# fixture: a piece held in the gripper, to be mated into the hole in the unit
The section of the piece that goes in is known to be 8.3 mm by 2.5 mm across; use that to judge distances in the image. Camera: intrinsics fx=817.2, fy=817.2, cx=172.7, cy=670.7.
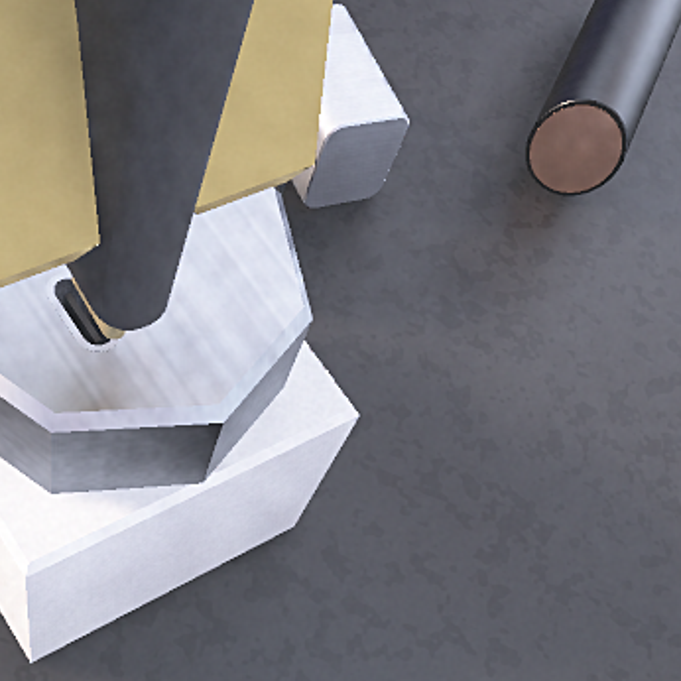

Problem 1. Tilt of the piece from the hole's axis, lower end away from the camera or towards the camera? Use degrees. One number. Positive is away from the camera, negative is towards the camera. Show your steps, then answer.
If it were straight, the piece would be seen about 42° from end-on
It's seen about 33° from end-on
Its top leans 42 - 33 = 9° towards the camera, so its lower end points away from the camera
So: 9

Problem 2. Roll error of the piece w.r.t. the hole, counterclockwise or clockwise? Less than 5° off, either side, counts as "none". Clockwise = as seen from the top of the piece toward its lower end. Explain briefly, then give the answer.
Across its lower end, its midline runs from x=87, y=309 to x=109, y=300
Matched to the hole, that would run from x=87, y=309 to x=109, y=300
So it's rolled about 0°
So: none

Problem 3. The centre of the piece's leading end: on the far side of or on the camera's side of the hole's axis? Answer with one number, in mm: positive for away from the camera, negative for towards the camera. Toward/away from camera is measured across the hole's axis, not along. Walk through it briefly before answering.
Lower end at x=98, y=304, hole at x=83, y=311
Gap along the axis ≈ 3.7 mm
Pushed straight in, it lands at x=96, y=331
Its miss has a component of 17.5 px towards the camera
Scale that way ≈ 7.83 px/mm
Offset = 17.5 / 7.83 = 2.2 mm
So: -2.2

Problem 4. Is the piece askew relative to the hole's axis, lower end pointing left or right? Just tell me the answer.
left
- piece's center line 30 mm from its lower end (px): x=138, y=29
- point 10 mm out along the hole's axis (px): x=87, y=234
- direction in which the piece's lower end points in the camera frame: [-0.17, 0.15, 0.97]
